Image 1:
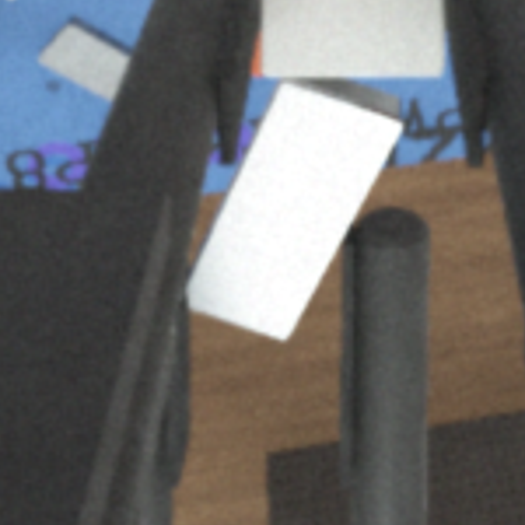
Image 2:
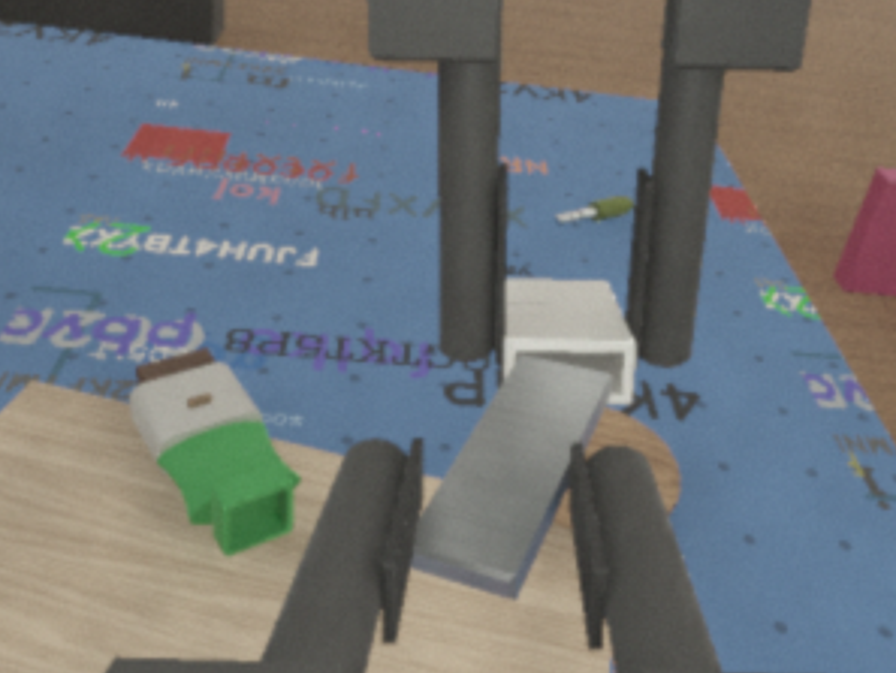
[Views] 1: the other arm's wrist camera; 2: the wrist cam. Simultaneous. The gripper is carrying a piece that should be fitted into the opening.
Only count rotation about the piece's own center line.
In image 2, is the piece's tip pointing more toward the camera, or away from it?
away
